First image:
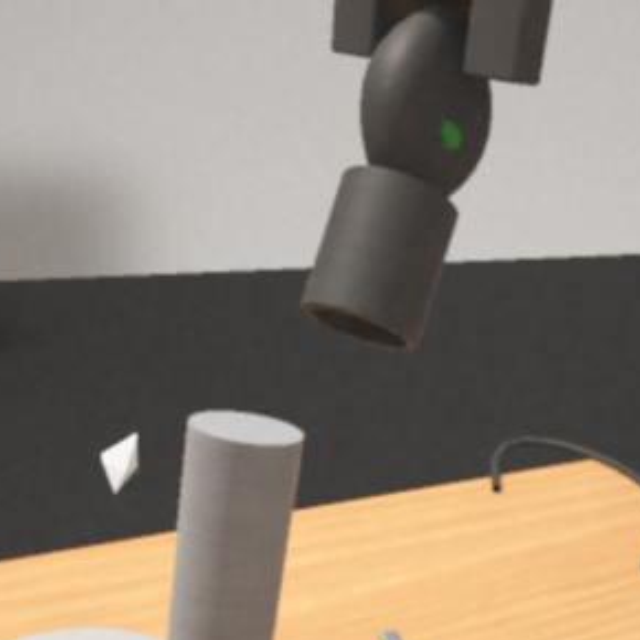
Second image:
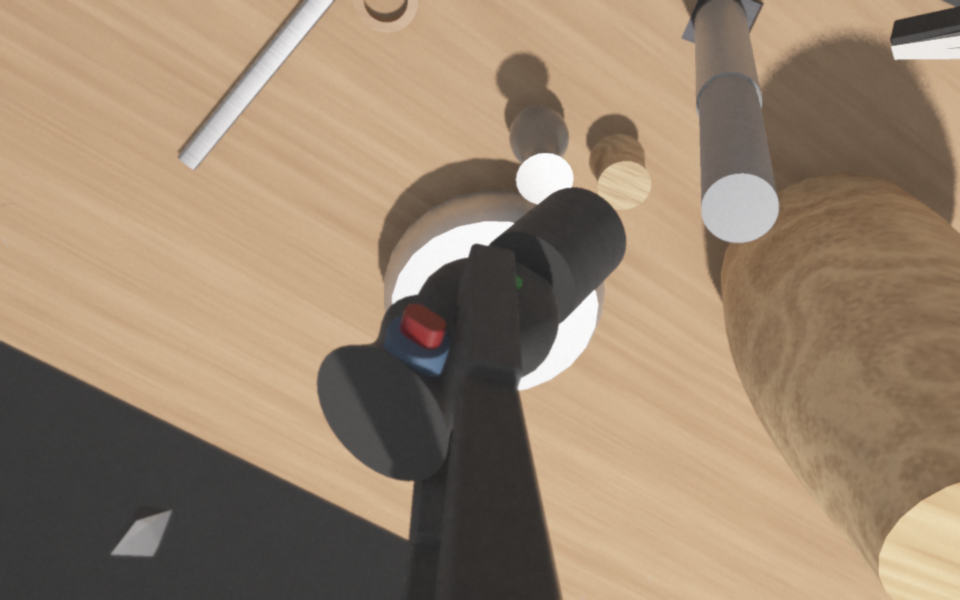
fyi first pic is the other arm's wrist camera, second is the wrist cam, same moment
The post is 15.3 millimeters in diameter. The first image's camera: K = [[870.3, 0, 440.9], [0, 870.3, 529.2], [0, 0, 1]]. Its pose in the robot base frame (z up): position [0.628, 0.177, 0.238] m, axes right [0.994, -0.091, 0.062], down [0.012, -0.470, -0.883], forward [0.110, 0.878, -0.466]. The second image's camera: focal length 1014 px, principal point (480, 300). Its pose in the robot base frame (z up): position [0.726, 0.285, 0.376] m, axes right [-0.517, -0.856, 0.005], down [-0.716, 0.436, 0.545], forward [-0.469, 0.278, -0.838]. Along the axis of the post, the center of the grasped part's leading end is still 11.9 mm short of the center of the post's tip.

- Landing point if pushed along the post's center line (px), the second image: (586, 208)
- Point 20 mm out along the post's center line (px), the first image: (265, 276)

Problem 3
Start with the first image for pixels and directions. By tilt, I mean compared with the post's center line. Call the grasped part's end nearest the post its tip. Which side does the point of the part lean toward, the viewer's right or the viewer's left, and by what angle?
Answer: The viewer's left, 9°
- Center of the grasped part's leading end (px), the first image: (358, 328)
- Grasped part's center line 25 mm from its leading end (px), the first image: (405, 182)
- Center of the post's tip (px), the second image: (739, 208)

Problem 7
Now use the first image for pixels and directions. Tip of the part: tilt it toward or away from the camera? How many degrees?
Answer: Away, 19°
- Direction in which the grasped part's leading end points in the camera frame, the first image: [-0.30, 0.95, -0.01]

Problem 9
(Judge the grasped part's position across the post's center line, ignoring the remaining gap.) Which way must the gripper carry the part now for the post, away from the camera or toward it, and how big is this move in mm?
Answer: Toward the camera, 27.8 mm.
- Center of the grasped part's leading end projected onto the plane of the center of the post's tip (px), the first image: (347, 399)
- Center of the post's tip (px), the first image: (247, 427)
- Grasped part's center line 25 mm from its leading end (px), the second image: (520, 287)
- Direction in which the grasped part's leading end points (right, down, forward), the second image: [0.51, -0.45, 0.73]
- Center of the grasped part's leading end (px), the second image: (581, 233)
